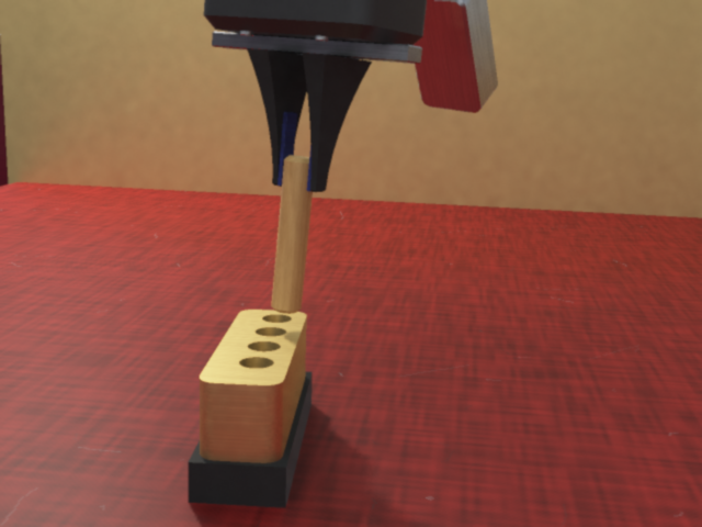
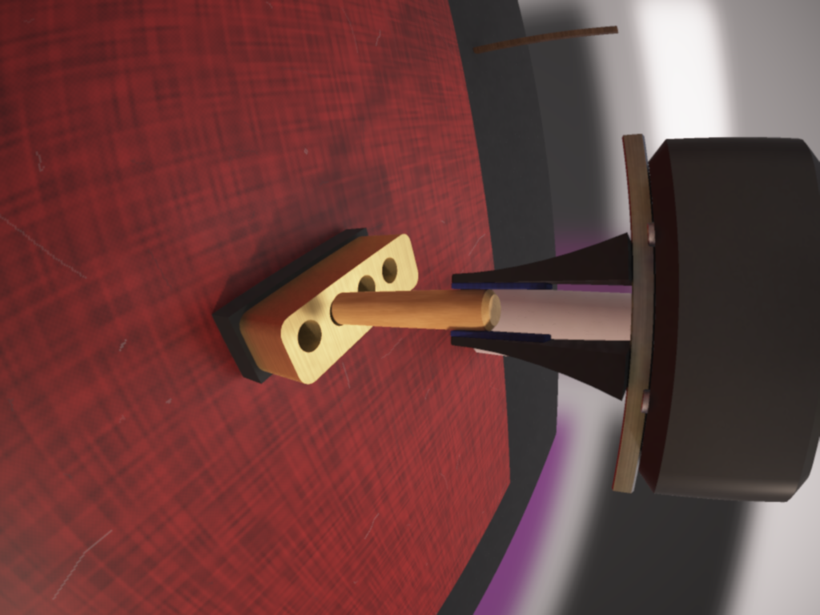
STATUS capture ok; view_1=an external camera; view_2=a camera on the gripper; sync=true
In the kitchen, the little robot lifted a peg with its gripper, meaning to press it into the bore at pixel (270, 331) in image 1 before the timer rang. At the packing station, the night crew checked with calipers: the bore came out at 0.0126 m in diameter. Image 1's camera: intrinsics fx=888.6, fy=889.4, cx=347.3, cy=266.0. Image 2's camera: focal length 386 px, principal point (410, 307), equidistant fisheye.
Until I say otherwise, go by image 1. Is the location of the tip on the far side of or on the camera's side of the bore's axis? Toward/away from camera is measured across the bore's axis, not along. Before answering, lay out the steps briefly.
Image 1: tip at (286, 310), bore at (270, 331)
Image 2: tip at (340, 308), bore at (340, 310)
Let g be the gap along the axis, d the offset away from image 1's camera, and s the offset to the right in image 1
s ≈ 5.9 mm
In image 1 it looks 8.6 mm out along the axis: 0.95 g + 0.3 d = 8.6
In image 2 it looks 0.0 mm out along the axis: 0.73 g - 0.51 d - 0.45 s = 0.0
Solving: g = 7.4 mm, d = 5.3 mm
So: Far side

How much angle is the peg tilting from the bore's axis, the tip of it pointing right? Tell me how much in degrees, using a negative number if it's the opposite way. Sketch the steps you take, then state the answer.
Tip at (286, 310)
50 mm back along its center line: (297, 187)
If it were straight, that would be at (288, 187)
The difference has a component of 9.3 px right
At about 2.56 px/mm, that's 9.3 / 2.56 = 3.6 mm
Its rear end leans asin(3.6 / 50) = 4° that way, so its tip points left
So: -4

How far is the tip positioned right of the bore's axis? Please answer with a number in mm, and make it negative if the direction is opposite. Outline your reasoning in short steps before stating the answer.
Tip at (286, 310), bore at (270, 331)
Gap along the axis ≈ 7.4 mm
Pushed straight in, it lands at (285, 328)
Its miss has a component of 14.7 px right
Scale that way ≈ 2.49 px/mm
Offset = 14.7 / 2.49 = 5.9 mm
So: 5.9
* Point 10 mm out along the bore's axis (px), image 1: (271, 307)
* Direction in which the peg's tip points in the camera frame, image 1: [-0.10, 0.97, 0.22]
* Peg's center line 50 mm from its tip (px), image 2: (458, 309)
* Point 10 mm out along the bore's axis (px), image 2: (358, 312)
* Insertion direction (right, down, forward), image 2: [-0.84, -0.07, 0.54]
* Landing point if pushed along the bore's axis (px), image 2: (327, 307)

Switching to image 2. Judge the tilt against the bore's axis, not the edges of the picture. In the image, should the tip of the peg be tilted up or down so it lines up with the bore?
up

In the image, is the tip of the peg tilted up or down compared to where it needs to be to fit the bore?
down

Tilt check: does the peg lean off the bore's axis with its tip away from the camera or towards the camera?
Away
